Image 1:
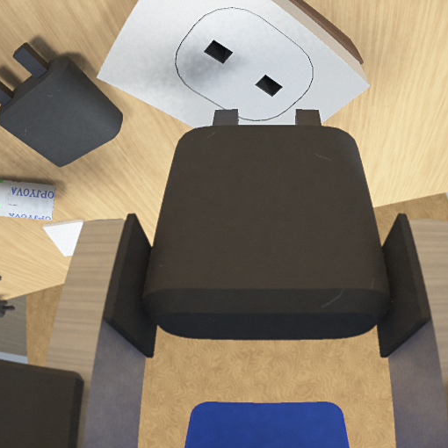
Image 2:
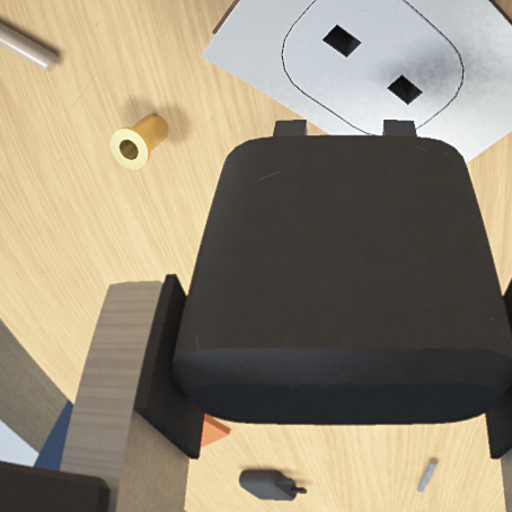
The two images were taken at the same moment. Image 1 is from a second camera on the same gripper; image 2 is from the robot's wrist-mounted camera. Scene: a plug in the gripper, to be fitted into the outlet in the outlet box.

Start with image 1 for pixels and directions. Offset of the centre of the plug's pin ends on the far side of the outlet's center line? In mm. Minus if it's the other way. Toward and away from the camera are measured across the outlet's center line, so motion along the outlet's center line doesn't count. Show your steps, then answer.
Image 1: tip at (266, 113), outlet at (244, 69)
Image 2: tip at (344, 125), outlet at (374, 65)
Let g be the gap along the axis, d the offset away from image 1's camera, and s the offset to the right in image 1
s ≈ 7.6 mm
In image 1 it looks 11.9 mm out along the axis: 0.46 g + 0.88 d - 0.06 s = 11.9
In image 2 it looks 11.9 mm out along the axis: 0.42 g - 0.89 d - 0.2 s = 11.9
Solving: g = 29.3 mm, d = -1.3 mm
Answer: -1.3

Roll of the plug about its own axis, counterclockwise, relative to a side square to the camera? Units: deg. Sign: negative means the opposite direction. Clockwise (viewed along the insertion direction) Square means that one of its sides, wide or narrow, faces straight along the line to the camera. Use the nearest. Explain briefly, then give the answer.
Across its tip, its midline runs from (216, 114) to (317, 114)
Square to the camera, that would run from (216, 114) to (317, 114)
So it's rolled about 0°
Answer: 0

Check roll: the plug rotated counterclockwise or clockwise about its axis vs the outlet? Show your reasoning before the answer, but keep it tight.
Across its tip, its midline runs from (216, 114) to (317, 114)
Matched to the outlet, that would run from (225, 86) to (303, 138)
So it's rolled about 40° counterclockwise
Answer: Counterclockwise

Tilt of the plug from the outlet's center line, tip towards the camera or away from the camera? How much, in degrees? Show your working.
If it were straight, the plug would be seen about 35° from end-on
It's seen about 35° from end-on
Its tail end leans 35 - 35 = 0°
Answer: 0°
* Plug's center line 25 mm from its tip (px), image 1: (266, 176)
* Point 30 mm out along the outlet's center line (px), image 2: (382, 124)
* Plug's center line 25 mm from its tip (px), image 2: (344, 204)
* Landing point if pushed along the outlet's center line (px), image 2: (344, 68)
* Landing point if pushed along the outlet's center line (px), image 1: (266, 66)
